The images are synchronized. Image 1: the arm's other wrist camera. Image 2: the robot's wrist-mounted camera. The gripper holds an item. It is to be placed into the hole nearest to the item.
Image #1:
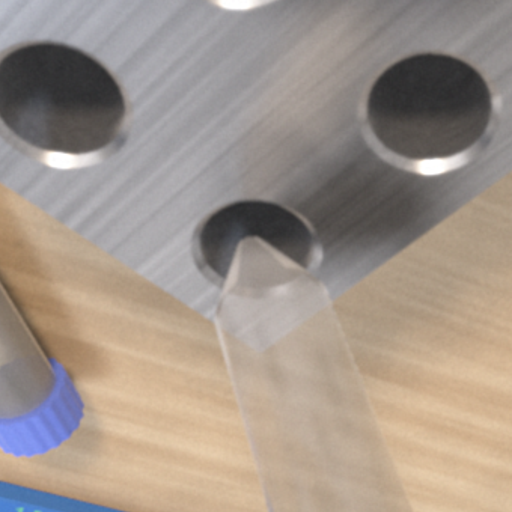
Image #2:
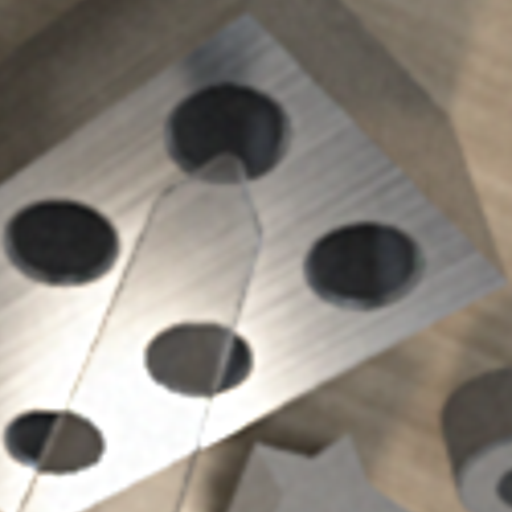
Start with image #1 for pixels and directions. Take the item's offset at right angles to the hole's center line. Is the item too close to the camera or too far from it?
Too close
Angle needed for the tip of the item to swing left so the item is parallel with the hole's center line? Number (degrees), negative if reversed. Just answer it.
-15
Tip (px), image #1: (250, 247)
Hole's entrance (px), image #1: (256, 251)
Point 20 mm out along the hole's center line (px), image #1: (248, 349)
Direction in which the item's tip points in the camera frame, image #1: [-0.32, -0.70, 0.64]
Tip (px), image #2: (229, 164)
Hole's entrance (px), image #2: (227, 135)
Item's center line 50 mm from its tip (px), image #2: (125, 442)
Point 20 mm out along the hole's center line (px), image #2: (233, 229)
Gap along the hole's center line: 2.9 mm
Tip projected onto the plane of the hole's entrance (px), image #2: (228, 152)
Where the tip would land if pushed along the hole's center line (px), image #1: (252, 234)
